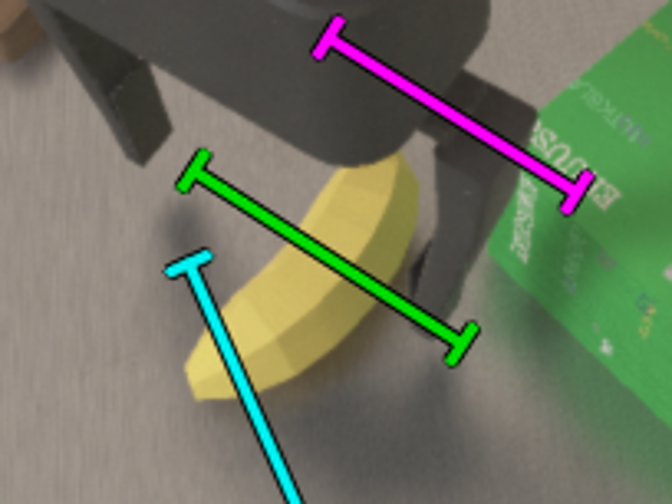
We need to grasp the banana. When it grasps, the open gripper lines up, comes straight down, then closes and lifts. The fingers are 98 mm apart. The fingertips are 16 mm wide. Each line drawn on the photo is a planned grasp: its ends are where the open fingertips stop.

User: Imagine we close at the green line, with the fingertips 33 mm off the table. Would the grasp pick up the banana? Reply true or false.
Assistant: false
